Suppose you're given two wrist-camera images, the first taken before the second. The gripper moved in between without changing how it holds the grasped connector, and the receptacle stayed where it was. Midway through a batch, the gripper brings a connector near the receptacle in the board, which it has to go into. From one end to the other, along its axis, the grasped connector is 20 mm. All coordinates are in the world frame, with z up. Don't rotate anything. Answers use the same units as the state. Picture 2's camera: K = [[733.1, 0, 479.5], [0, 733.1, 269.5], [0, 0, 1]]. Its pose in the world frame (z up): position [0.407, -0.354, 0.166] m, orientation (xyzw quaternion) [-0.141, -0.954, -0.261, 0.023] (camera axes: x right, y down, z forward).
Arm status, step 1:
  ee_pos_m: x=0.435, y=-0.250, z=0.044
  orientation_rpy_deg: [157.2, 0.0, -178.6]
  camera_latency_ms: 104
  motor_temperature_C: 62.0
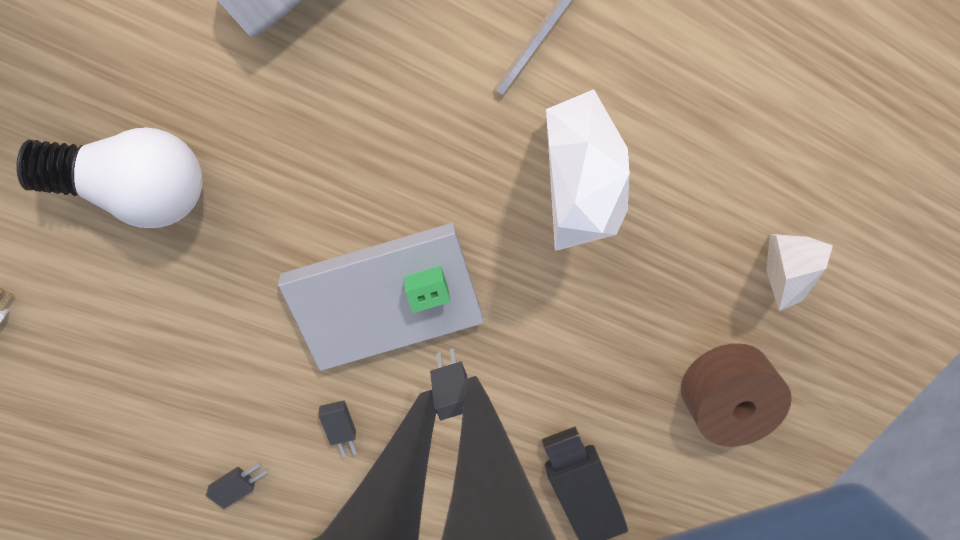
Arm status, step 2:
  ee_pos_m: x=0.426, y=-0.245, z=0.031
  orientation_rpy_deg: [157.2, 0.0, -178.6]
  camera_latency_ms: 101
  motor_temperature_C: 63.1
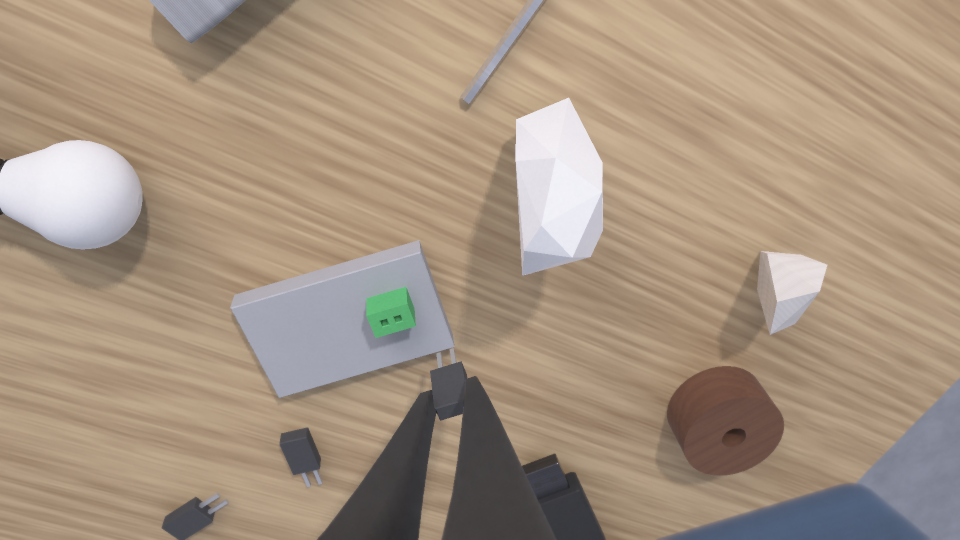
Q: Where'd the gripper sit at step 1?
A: x=0.435, y=-0.250, z=0.044
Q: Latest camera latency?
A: 101 ms
